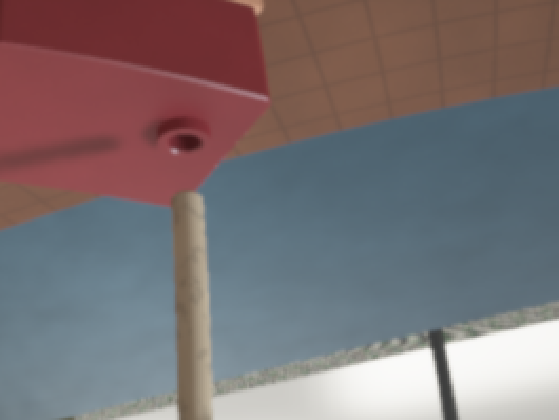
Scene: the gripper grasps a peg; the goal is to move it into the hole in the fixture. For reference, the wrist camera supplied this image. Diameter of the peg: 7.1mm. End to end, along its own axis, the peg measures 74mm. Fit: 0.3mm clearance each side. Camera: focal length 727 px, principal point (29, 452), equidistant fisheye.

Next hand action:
It's lined up and straight, so push it straight in.
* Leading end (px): (186, 195)
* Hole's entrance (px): (184, 144)
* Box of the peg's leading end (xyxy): [175, 189, 197, 200]
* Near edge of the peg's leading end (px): (186, 189)
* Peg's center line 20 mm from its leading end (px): (190, 276)
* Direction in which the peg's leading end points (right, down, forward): [0.03, -0.99, 0.16]
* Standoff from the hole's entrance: 14 mm
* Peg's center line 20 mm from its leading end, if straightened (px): (190, 276)
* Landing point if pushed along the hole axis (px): (183, 144)
